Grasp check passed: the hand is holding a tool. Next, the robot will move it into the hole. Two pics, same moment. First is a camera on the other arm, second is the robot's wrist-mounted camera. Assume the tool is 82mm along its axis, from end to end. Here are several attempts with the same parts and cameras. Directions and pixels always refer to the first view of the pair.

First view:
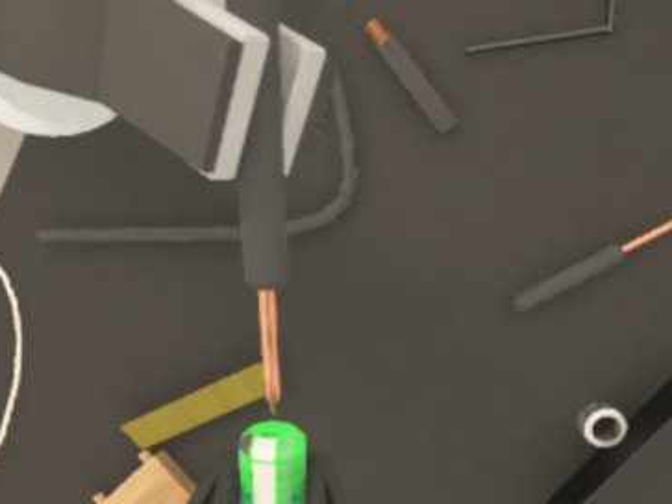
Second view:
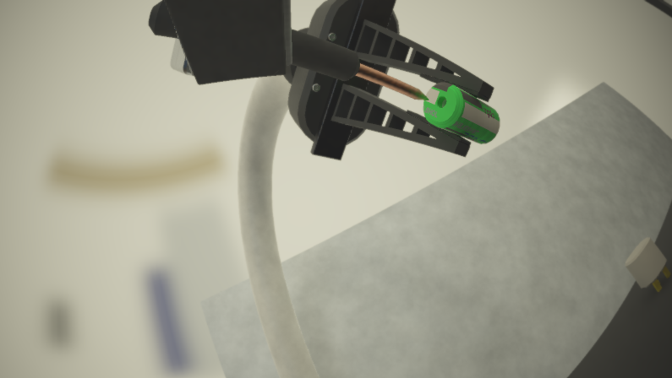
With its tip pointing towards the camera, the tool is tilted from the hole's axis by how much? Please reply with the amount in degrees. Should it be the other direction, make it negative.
-1
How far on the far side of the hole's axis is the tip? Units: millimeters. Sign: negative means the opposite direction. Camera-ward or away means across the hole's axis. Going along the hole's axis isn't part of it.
-0.8
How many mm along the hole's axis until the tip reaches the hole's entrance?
5.3 mm

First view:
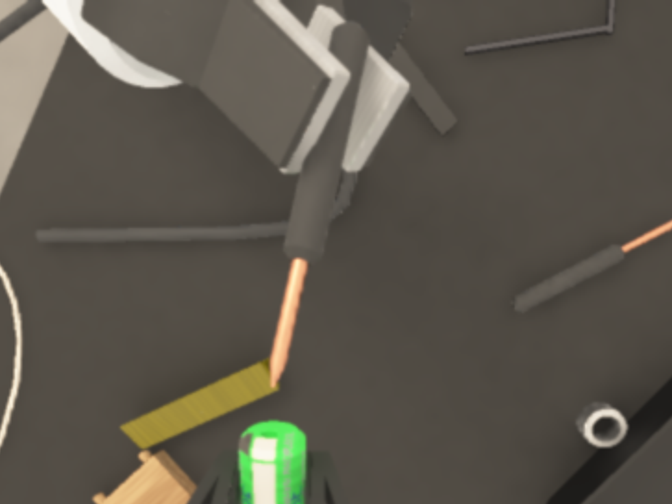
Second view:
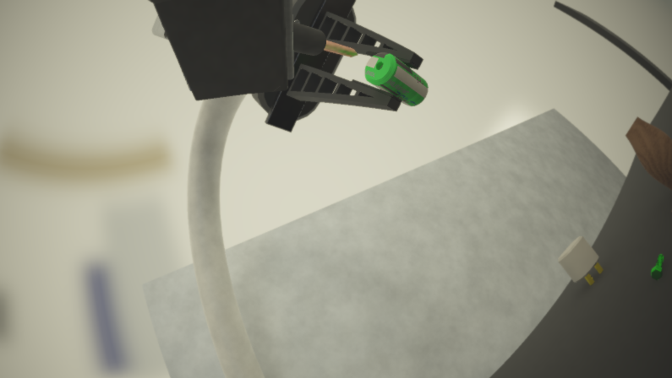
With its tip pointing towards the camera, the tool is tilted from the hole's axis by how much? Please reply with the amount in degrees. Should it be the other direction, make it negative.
27
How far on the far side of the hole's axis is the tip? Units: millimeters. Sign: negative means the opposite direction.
-0.7
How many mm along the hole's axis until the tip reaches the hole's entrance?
11.9 mm

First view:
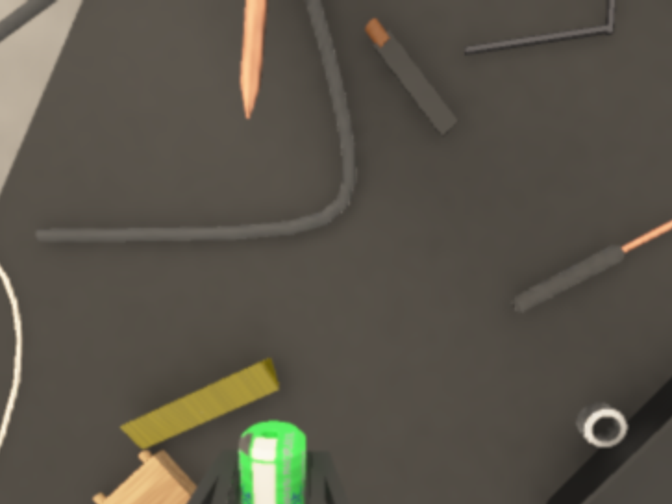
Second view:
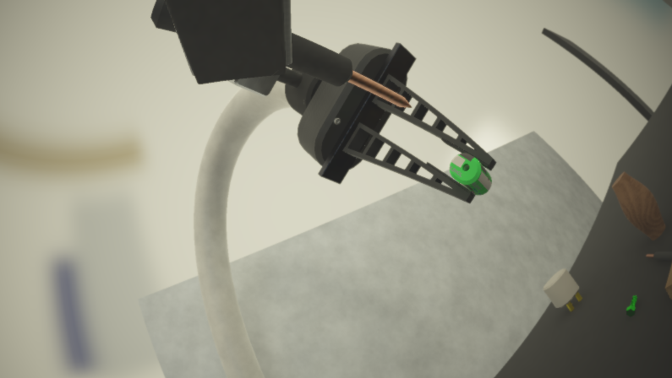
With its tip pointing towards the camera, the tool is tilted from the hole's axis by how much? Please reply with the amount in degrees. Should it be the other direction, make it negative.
-7
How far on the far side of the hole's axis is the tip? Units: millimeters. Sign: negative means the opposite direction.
1.4
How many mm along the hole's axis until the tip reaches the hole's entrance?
64.1 mm
